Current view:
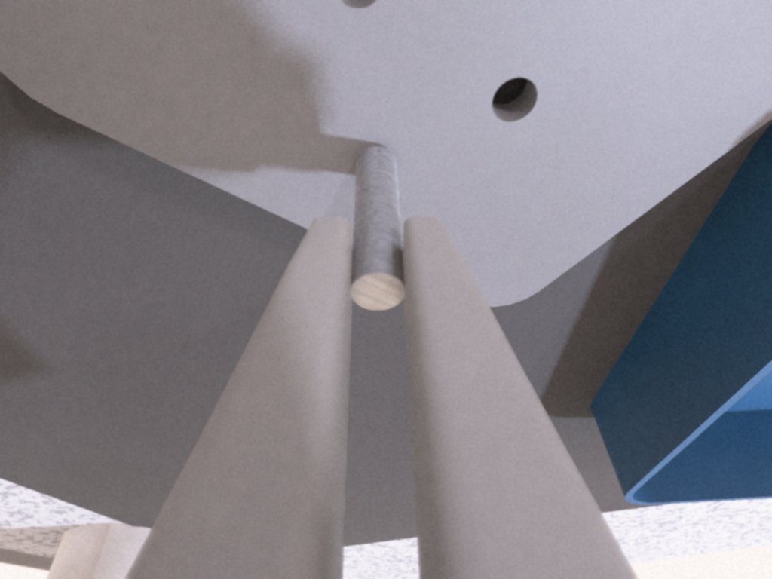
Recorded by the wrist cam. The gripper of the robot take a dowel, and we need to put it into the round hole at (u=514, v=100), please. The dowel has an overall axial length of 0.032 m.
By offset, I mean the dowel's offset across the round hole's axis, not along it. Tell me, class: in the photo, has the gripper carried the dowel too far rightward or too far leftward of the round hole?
It has carried it too far leftward.

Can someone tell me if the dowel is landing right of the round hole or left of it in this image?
It's landing left of it.

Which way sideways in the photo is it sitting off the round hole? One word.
left

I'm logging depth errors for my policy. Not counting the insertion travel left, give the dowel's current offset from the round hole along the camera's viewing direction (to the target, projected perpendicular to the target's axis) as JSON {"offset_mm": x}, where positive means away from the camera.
{"offset_mm": 3.0}

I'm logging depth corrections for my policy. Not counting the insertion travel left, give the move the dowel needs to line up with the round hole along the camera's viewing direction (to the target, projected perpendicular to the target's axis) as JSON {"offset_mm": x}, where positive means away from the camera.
{"offset_mm": -3.0}
